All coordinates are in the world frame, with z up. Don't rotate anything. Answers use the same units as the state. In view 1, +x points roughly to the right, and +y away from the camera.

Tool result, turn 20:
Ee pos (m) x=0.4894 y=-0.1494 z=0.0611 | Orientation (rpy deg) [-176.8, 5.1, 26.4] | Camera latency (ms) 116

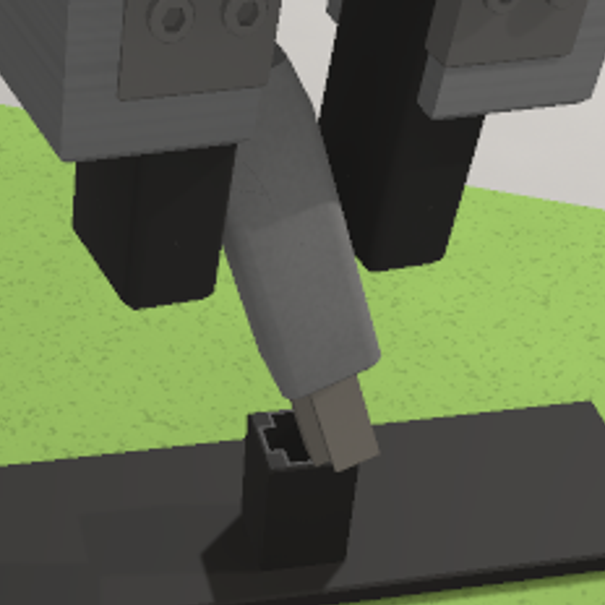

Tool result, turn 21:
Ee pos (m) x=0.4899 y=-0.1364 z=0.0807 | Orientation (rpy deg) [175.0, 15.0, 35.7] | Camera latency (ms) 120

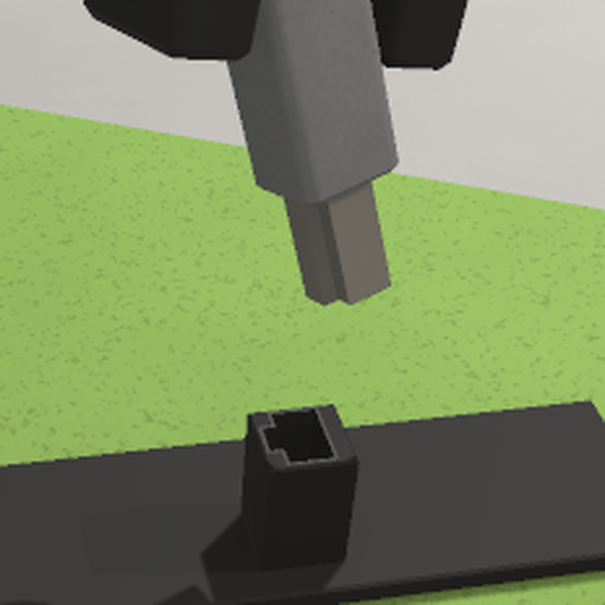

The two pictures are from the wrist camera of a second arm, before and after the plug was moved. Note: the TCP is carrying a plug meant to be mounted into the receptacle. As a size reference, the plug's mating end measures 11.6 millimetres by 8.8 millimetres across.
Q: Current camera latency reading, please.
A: 120 ms
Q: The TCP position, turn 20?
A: x=0.4894 y=-0.1494 z=0.0611
